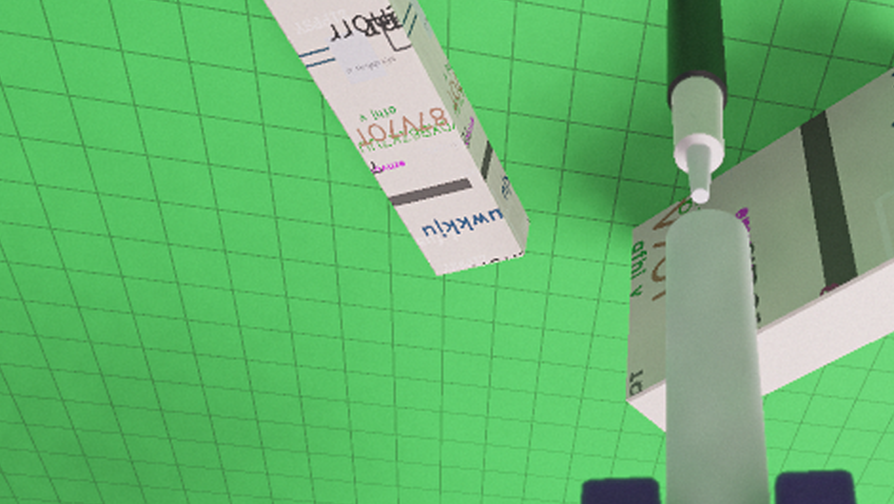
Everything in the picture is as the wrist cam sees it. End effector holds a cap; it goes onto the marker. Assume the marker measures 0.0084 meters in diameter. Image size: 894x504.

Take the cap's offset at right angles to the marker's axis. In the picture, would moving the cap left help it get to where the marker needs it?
Yes
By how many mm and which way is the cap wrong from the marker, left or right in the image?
1 mm right
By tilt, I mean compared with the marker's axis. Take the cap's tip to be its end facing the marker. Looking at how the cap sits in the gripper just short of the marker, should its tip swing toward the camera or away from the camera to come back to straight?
Its tip should swing 3° away from the camera.
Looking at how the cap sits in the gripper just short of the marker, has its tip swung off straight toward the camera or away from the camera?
Its tip has swung 3° toward the camera.
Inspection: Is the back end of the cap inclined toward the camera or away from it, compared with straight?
The back end is inclined 3° away from the camera.
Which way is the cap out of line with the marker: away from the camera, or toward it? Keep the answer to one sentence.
It is out of line toward the camera.
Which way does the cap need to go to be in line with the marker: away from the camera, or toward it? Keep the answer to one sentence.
It needs to go away from the camera.
